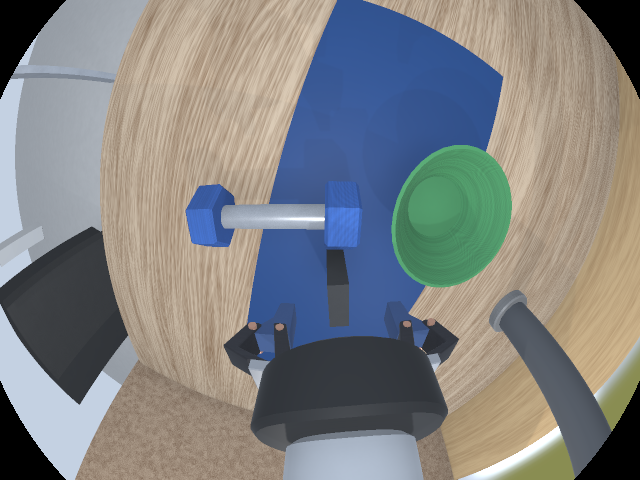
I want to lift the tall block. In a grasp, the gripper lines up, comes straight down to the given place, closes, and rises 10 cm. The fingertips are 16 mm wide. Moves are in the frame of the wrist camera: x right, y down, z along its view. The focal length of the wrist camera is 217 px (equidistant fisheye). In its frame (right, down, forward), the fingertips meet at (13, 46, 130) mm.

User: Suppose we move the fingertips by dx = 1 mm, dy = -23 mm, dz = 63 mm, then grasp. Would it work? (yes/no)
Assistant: yes

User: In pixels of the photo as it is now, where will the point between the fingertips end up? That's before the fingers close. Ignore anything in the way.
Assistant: (335, 265)

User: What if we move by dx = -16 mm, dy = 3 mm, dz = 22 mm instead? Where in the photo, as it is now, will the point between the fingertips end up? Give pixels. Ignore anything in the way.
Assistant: (316, 307)

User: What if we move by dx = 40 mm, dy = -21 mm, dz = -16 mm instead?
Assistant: (414, 283)

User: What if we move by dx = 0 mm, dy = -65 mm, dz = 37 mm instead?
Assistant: (337, 214)

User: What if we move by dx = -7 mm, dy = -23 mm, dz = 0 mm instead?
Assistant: (329, 277)

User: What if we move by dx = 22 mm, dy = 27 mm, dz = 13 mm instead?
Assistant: (368, 340)

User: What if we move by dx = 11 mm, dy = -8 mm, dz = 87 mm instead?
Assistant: (343, 276)

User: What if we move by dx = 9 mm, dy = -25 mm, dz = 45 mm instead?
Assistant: (347, 265)

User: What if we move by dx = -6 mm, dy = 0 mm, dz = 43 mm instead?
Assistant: (328, 296)
